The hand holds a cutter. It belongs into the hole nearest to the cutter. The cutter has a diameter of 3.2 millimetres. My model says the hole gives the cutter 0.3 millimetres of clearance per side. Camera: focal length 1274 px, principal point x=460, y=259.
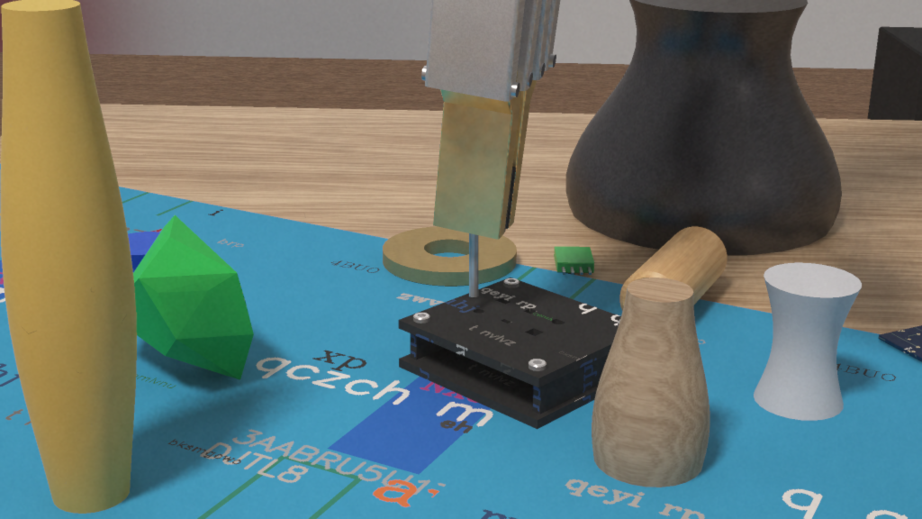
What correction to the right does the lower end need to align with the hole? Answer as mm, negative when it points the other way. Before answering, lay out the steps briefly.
Lower end at x=473, y=296, hole at x=478, y=310
Gap along the axis ≈ 5.0 mm
Pushed straight in, it lands at x=473, y=310
Its miss has a component of 5.3 px to the left
Scale that way ≈ 2.93 px/mm
Offset = 5.3 / 2.93 = 1.8 mm
Answer: 1.8

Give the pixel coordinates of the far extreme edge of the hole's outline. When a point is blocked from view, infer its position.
x=478, y=308

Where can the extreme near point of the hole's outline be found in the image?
x=478, y=312

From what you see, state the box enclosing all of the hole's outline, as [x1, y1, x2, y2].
[473, 308, 484, 312]

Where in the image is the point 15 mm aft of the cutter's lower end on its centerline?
x=473, y=255

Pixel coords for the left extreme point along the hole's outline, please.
x=473, y=310

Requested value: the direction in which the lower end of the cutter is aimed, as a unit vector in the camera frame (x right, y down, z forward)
[0.00, 0.94, 0.34]

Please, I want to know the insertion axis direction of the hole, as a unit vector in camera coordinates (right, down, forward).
[-0.01, 0.94, 0.35]

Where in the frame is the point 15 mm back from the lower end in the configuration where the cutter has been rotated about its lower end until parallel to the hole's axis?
x=474, y=255

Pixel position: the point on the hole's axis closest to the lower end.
x=479, y=297
